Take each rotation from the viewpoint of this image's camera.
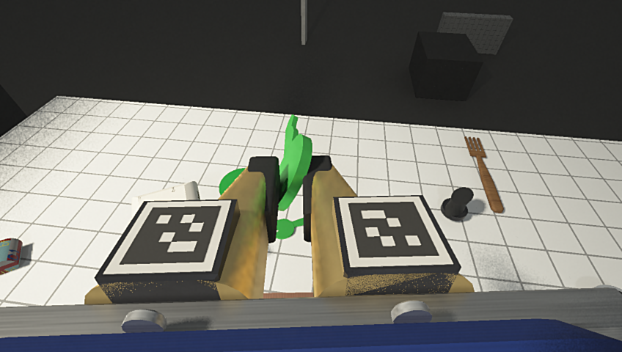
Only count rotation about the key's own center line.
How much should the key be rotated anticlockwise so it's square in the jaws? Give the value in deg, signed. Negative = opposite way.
27.5
